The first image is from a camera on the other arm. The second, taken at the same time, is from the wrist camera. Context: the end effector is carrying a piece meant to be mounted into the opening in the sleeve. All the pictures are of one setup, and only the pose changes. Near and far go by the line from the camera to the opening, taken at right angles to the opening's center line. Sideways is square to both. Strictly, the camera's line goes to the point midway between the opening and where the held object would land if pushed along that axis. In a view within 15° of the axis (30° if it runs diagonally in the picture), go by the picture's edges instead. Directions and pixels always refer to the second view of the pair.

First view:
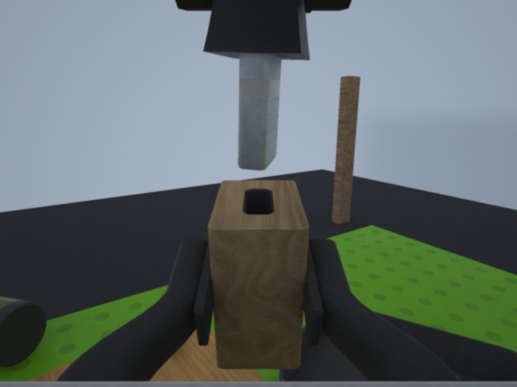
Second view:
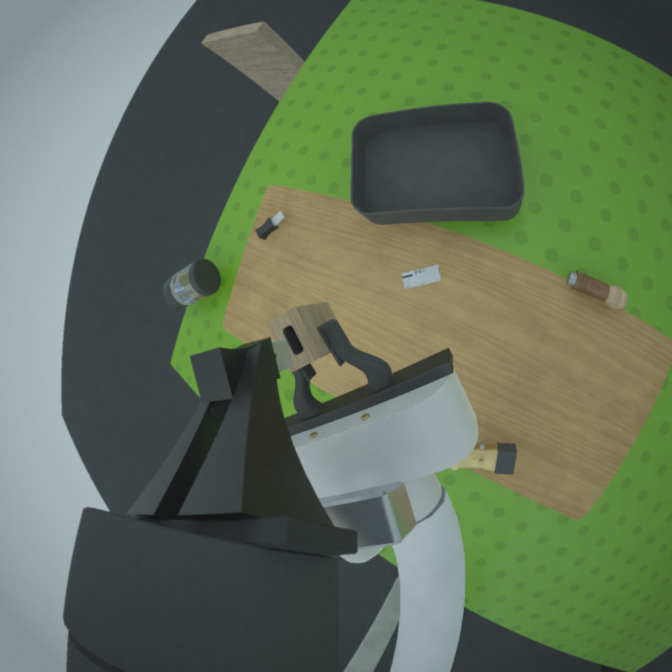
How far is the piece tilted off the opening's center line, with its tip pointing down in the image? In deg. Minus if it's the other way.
3
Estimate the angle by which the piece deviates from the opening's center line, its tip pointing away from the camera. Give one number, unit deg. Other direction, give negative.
2
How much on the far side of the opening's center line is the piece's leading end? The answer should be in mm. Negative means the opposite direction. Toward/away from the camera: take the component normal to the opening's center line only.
-0.7

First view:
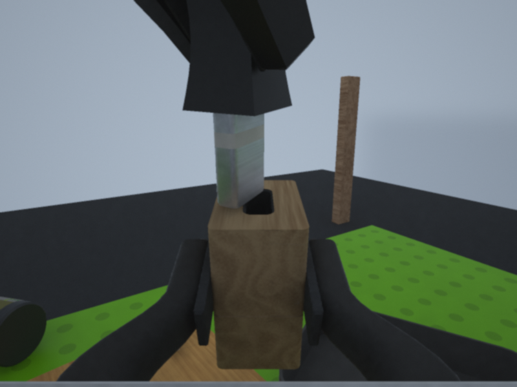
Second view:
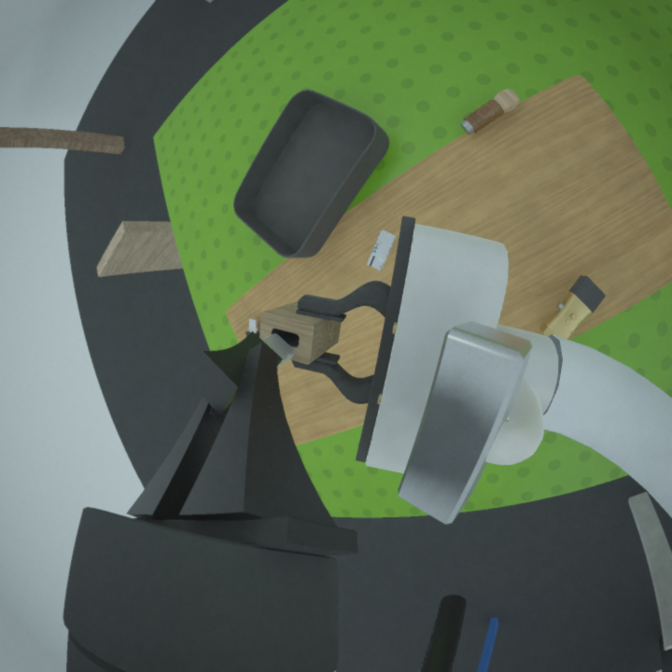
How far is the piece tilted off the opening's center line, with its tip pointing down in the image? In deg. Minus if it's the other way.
0
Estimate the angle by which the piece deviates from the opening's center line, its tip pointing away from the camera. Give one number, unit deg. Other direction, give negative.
0
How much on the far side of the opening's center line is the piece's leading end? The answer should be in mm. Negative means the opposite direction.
2.5

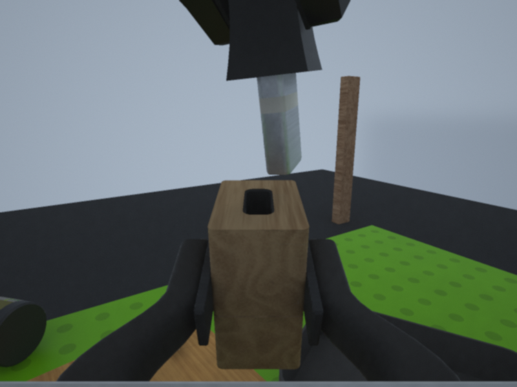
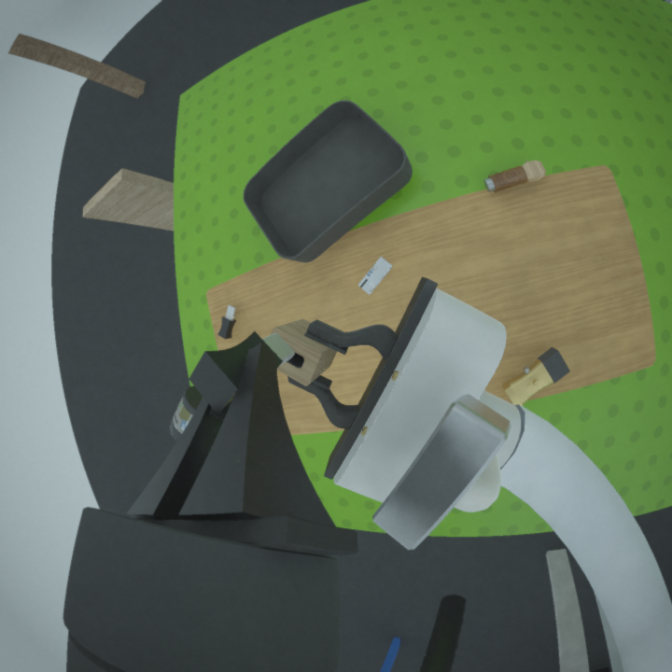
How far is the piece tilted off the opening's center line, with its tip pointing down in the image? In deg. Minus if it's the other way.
-2
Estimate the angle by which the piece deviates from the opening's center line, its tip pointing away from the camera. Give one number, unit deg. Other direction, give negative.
-6
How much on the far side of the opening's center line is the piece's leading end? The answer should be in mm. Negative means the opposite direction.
-3.1
